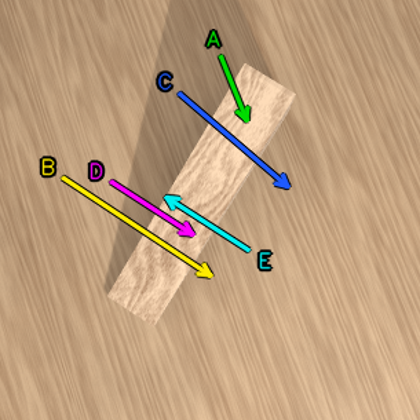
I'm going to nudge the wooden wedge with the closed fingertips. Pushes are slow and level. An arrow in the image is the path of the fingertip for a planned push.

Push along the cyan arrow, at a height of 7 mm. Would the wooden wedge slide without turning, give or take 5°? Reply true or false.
false
